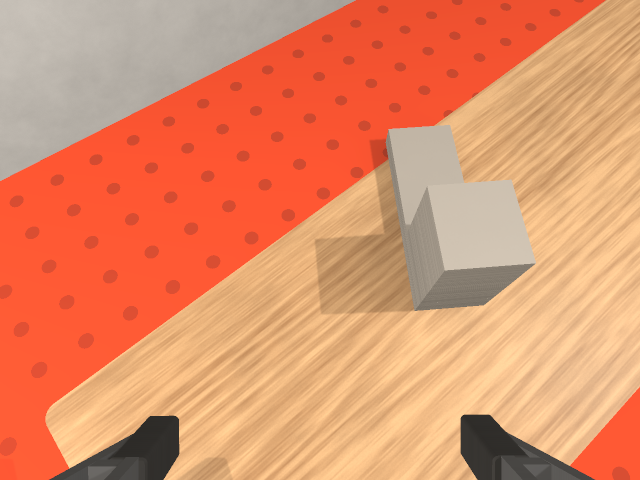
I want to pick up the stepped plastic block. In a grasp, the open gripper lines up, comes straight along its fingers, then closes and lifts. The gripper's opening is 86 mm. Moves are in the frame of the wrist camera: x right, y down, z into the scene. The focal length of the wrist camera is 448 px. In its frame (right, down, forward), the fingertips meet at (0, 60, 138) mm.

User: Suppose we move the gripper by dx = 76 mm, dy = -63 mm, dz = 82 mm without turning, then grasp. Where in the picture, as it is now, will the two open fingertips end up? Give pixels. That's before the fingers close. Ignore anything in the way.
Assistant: (387, 233) and (563, 233)

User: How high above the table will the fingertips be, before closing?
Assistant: 68 mm

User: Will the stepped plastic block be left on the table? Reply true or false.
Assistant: false

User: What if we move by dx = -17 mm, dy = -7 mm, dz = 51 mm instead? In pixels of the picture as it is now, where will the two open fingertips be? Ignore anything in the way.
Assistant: (177, 365) and (382, 364)

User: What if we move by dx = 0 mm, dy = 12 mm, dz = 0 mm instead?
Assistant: (179, 475) and (460, 473)
